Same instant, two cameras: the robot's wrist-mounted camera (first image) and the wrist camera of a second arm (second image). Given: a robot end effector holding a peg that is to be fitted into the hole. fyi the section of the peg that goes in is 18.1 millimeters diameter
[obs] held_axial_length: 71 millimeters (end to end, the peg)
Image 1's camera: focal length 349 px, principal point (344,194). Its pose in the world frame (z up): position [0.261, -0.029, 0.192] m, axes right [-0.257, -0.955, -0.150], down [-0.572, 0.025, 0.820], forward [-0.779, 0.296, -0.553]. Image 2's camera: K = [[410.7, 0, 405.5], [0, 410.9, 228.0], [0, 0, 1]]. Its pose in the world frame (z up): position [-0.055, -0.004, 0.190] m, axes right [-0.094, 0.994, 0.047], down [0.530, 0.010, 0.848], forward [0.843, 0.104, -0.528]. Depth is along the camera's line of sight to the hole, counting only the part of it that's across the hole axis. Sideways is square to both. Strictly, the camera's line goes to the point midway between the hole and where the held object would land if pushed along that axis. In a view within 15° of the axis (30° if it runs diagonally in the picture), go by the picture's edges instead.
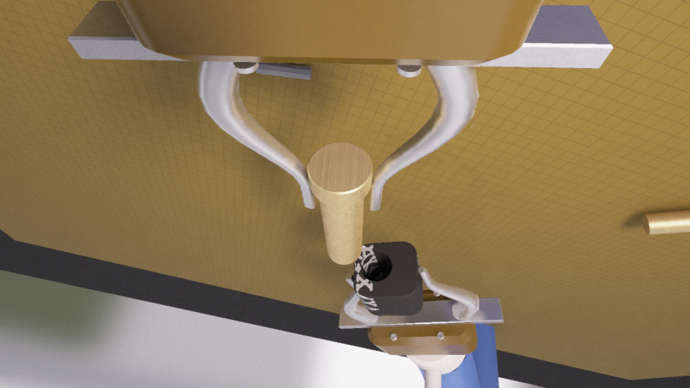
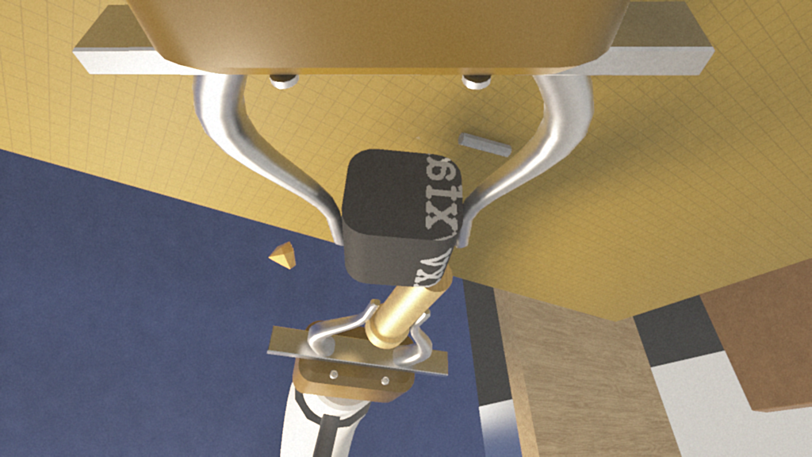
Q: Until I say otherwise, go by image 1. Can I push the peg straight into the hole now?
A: No. Swing the peg's tail end 11° left and 8° farther from the camera, pivoting on its tip. Shift the peg 10.9 mm right and 6.2 mm closer to the camera. Then guide it straight in.
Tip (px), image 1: (344,248)
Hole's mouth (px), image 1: (376,266)
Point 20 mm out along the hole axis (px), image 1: (369,250)
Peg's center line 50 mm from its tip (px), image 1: (341,197)
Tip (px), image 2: (433,272)
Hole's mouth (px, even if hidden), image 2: (409,242)
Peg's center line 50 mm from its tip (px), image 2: (396,314)
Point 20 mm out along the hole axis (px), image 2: (404,267)
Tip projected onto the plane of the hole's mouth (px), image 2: (442,244)
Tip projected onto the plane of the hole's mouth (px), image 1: (354,266)
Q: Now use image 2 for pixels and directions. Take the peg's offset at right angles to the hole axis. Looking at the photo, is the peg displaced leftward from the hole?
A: No
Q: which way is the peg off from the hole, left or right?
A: right
